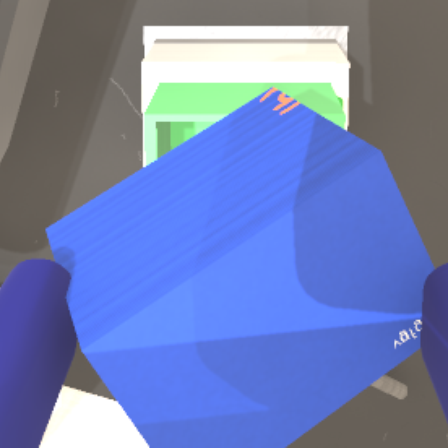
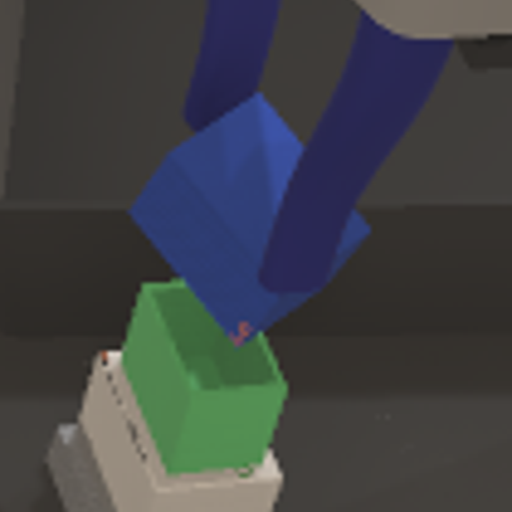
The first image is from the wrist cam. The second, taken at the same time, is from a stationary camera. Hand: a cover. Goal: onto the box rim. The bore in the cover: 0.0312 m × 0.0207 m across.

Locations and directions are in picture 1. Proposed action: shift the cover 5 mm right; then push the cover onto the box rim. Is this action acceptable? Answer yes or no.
No. Tilt the cover's back end 21.1° left, pivoting on its leading end. Twist it 27.2° clockwise, as seen from its back end. Then make that move, and guide it straight on.
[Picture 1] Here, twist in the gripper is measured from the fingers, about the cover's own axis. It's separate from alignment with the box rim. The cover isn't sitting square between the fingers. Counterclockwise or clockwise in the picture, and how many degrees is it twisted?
Counterclockwise, 26.9°
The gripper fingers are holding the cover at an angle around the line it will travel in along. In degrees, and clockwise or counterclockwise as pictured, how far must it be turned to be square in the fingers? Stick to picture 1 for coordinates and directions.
26.9 degrees, clockwise
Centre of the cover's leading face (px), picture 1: (202, 224)
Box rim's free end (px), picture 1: (244, 177)
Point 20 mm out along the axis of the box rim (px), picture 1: (243, 230)
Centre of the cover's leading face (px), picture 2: (226, 250)
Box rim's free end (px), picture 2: (214, 336)
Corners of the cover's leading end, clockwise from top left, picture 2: (127, 212), (214, 154), (323, 288), (237, 349)
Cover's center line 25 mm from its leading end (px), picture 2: (267, 196)
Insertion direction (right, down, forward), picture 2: [-0.22, 0.72, 0.66]
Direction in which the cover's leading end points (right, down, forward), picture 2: [-0.30, 0.42, 0.85]
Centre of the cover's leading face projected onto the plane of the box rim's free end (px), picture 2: (205, 316)
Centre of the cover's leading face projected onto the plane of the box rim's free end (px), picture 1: (209, 176)
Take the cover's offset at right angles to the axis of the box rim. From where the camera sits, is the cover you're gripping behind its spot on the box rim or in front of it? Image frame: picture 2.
Behind
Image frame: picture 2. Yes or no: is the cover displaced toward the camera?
No
